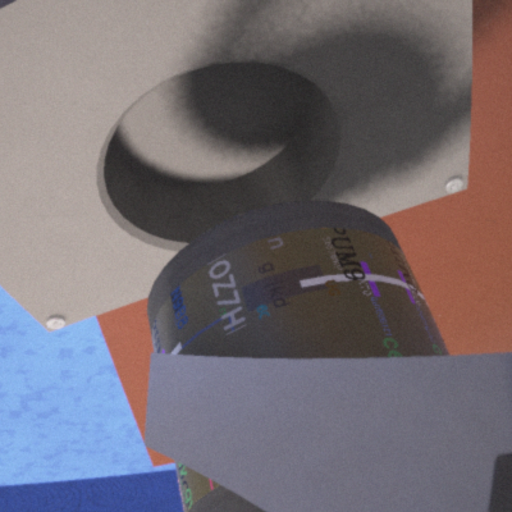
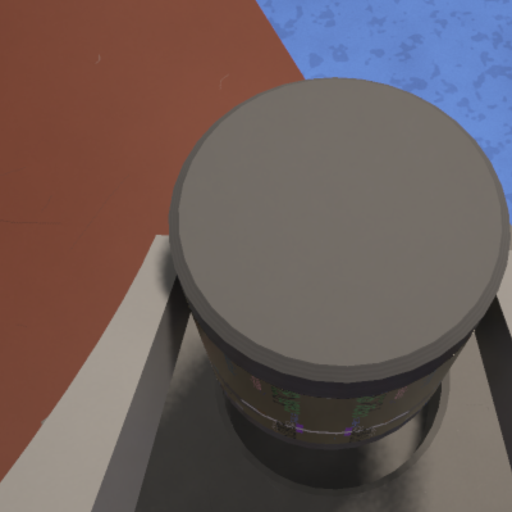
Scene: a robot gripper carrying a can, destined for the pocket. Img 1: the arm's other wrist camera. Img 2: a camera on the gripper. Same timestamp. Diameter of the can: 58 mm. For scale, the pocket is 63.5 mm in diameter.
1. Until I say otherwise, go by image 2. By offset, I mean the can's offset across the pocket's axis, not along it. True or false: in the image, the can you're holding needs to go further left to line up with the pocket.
False
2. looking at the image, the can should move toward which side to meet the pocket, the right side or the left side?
the right side
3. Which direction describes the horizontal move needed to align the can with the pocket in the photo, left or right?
Right
